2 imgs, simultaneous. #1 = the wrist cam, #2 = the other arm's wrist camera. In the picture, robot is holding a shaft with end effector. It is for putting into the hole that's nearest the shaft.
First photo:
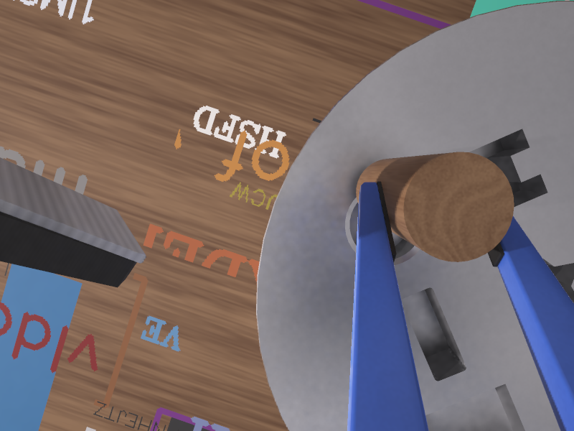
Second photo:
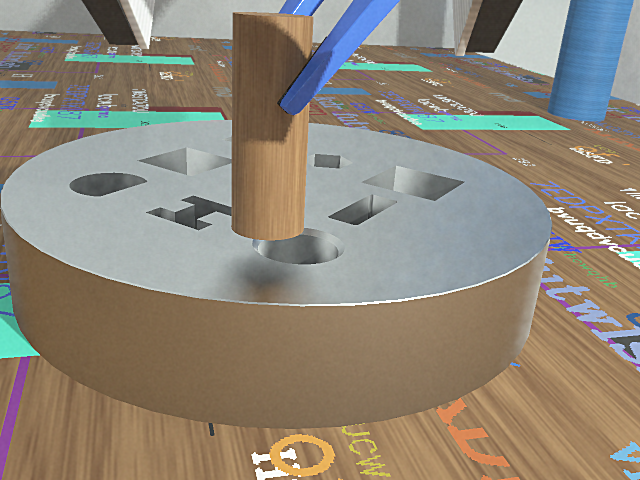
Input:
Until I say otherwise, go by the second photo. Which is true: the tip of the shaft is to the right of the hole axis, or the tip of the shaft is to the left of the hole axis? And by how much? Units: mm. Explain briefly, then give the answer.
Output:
Tip at (267, 227), hole at (298, 244)
Gap along the axis ≈ 7.7 mm
Pushed straight in, it lands at (266, 252)
Its miss has a component of 31.5 px to the left
Scale that way ≈ 3.49 px/mm
Offset = 31.5 / 3.49 = 9.0 mm
=> 9.0 mm left

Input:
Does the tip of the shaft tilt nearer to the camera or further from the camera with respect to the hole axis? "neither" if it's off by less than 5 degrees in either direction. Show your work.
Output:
If it were straight, the shaft would be seen about 68° from end-on
It's seen about 70° from end-on
Its back end leans 70 - 68 = 2° further from the camera, so its tip points nearer to the camera
=> neither

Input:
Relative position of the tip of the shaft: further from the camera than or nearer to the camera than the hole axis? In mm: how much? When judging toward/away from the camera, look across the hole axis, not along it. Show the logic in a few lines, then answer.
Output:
The second photo: tip at (267, 227), hole at (298, 244)
The first photo: tip at (388, 191), hole at (386, 225)
Let g be the gap along the axis, d the offset away from the second photo's camera, and s the offset to the right in the second photo
s ≈ -9.0 mm
In the second photo it looks 4.3 mm out along the axis: 0.92 g + 0.4 d + 0.01 s = 4.3
In the first photo it looks -5.2 mm out along the axis: 0.21 g + 0.98 d + 0.02 s = -5.2
Solving: g = 7.7 mm, d = -6.8 mm
=> 6.8 mm nearer
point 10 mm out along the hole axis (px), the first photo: (392, 229)
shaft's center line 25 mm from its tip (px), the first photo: (411, 196)
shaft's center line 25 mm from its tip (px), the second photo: (270, 138)
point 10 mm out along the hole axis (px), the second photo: (300, 212)
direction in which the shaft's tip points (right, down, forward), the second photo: [-0.05, 0.93, 0.35]
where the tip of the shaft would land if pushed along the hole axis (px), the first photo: (384, 190)
